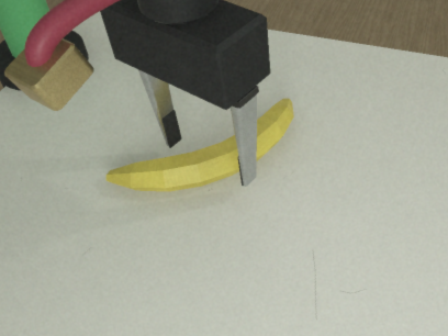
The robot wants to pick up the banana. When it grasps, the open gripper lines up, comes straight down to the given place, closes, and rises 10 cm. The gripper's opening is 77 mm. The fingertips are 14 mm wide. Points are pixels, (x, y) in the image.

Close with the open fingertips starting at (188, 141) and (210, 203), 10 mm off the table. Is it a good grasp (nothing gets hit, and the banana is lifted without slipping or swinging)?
Yes.
